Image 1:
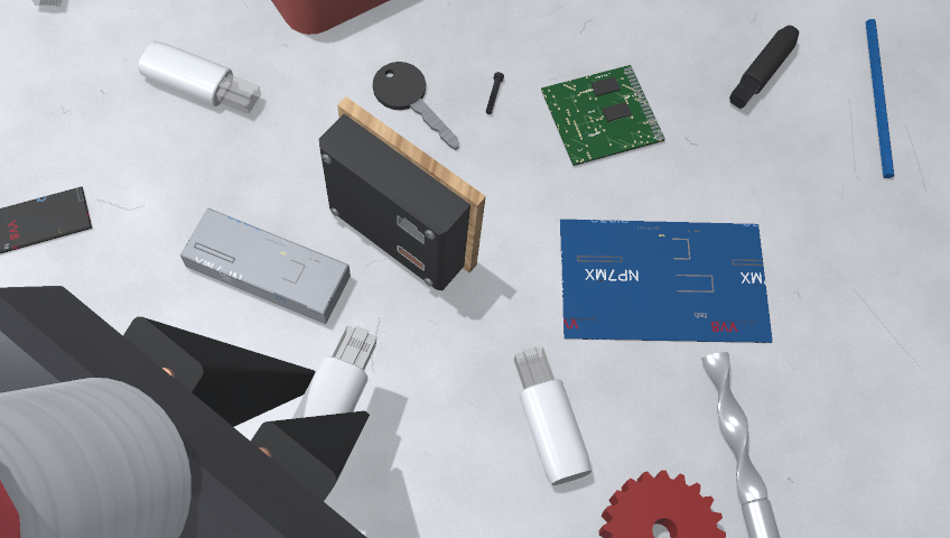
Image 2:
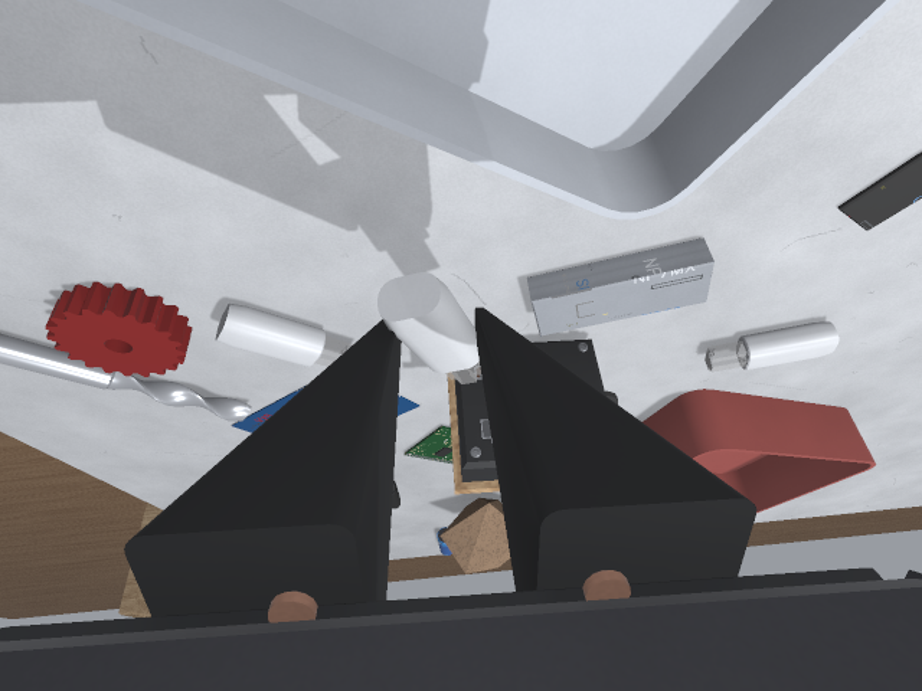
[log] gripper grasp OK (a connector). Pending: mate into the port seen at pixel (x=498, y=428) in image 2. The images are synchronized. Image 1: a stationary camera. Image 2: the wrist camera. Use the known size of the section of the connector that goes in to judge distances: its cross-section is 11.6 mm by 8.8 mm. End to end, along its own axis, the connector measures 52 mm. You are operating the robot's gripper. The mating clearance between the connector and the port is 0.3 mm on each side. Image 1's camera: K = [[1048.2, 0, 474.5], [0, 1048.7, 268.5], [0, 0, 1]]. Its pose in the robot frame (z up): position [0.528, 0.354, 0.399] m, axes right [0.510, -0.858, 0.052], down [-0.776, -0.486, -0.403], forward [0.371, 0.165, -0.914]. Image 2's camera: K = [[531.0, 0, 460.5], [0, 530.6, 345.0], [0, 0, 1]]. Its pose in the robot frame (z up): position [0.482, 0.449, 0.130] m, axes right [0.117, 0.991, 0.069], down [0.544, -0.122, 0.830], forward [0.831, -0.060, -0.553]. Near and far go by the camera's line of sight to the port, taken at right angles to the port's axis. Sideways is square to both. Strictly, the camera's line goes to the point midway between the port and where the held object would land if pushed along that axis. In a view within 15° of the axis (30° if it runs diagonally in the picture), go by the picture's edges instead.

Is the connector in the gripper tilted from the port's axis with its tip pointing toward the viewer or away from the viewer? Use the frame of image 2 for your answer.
away
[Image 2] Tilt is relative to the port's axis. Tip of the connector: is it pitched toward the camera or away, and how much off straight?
Away, 13.6°
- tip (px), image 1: [361, 335]
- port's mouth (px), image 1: [410, 229]
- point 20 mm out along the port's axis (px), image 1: [376, 267]
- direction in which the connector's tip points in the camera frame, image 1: [0.33, -0.77, 0.55]
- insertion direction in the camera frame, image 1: [0.61, -0.71, 0.35]
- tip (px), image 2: [467, 367]
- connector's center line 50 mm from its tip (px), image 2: [411, 300]
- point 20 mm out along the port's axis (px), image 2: [501, 404]
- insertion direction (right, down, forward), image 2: [-0.01, 0.55, 0.83]
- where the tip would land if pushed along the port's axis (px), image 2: [465, 424]
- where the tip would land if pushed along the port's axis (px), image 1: [436, 251]
